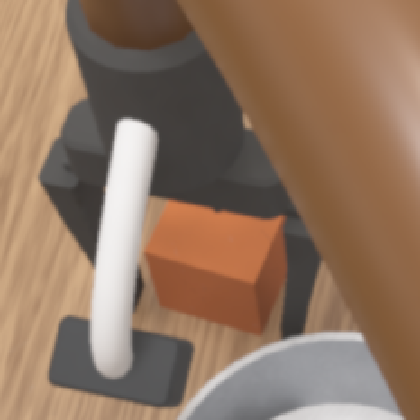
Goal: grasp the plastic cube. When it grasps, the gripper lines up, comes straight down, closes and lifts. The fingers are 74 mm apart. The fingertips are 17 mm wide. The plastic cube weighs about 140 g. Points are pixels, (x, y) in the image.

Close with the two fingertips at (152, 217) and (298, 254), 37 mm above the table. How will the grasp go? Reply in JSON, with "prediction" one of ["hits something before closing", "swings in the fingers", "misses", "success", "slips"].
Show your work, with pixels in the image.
Way in: clear.
The fingers overlap it by 17 mm from their tips.
Width at the pads: 54 mm
Once gripped, the pads press on it head-on.
Weight: about 140 g
Center of mass: (225, 249), 2 mm horizontally from the middle of where it's gripped
The pads can hold that.
Answer: {"prediction": "success"}
